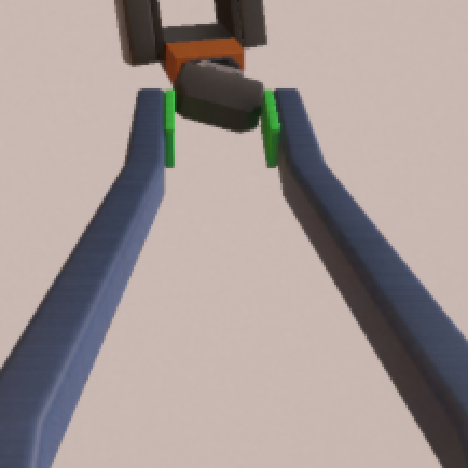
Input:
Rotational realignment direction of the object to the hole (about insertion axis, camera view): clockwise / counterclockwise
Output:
counterclockwise
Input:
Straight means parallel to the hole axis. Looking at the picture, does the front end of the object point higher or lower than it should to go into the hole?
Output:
lower
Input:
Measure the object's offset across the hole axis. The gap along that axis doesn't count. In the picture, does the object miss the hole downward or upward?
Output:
It misses upward in the picture.
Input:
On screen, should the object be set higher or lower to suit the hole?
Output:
lower
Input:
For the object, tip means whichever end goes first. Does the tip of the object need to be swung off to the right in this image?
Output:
No.
